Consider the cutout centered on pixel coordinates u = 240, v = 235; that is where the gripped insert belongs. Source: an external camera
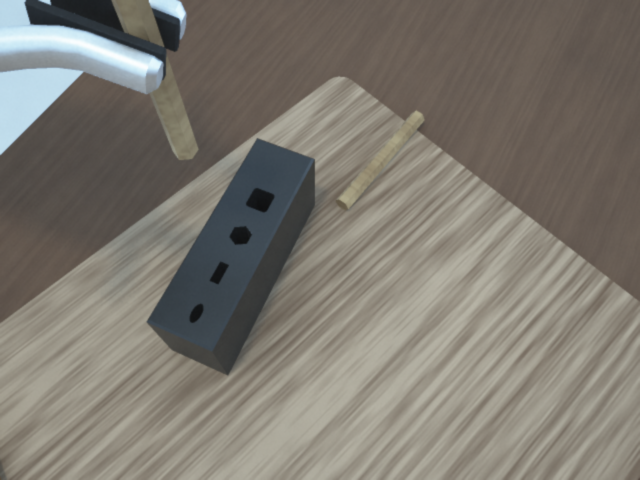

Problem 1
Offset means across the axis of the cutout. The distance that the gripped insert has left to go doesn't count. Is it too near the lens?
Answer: No

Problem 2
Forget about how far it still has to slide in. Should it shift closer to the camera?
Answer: Yes

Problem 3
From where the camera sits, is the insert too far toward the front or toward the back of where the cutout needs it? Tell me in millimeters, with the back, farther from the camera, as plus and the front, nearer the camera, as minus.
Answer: +5.8 mm

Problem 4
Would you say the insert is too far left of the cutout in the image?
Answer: Yes

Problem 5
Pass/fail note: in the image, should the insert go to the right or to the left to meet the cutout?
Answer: To the right
